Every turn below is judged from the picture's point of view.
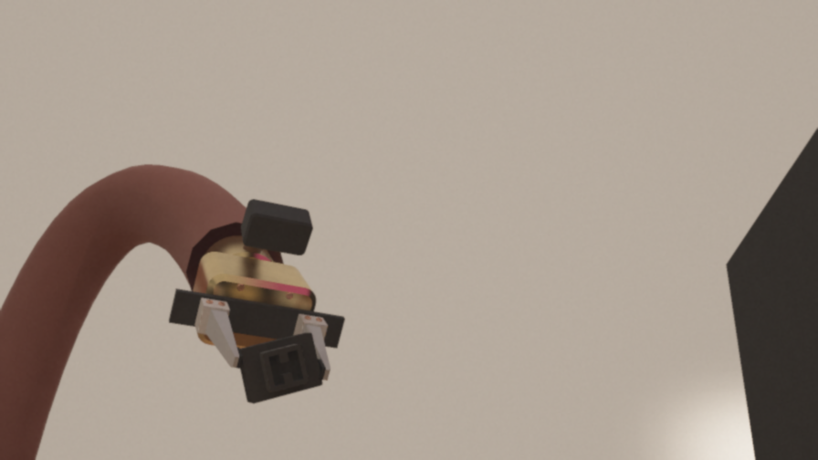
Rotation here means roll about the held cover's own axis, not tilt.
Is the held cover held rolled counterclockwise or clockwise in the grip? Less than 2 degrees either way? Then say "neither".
Counterclockwise
